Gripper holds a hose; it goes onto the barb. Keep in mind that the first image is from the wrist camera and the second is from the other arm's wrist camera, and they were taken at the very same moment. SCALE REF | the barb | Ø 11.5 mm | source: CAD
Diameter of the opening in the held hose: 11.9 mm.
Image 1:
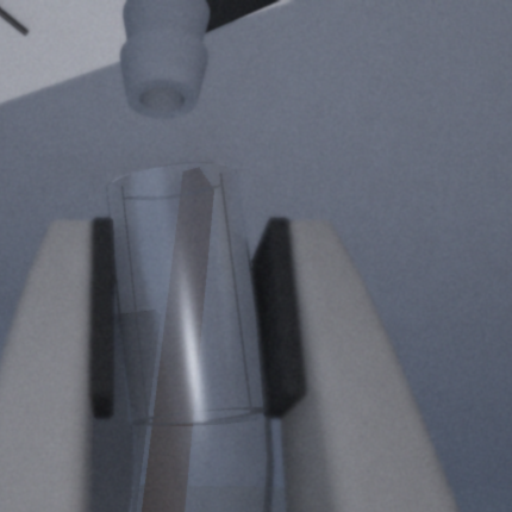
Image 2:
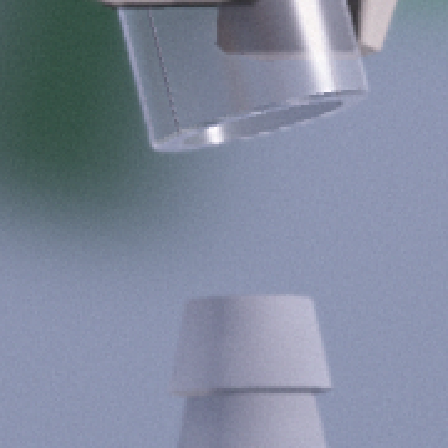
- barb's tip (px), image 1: (162, 100)
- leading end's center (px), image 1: (171, 182)
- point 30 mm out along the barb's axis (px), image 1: (151, 332)
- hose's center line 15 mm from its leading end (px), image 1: (186, 308)
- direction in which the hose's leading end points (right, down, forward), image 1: [-0.11, -0.99, 0.12]
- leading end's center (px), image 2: (261, 123)
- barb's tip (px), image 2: (248, 300)
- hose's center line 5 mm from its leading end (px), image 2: (244, 56)
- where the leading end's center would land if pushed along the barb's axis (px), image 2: (265, 297)
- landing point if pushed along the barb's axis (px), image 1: (174, 92)
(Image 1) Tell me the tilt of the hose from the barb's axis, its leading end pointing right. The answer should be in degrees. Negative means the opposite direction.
-9
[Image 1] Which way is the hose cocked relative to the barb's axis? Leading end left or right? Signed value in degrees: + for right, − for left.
-9
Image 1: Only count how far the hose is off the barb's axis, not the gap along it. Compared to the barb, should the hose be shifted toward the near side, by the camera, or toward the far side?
Toward the far side, 1.8 mm.
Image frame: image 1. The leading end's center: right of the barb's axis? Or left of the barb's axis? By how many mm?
1.5 mm right
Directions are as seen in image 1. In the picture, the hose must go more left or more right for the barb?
More left
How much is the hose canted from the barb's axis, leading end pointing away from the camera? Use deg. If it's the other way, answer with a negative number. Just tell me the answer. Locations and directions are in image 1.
-11
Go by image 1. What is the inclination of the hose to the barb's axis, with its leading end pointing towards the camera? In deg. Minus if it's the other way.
11
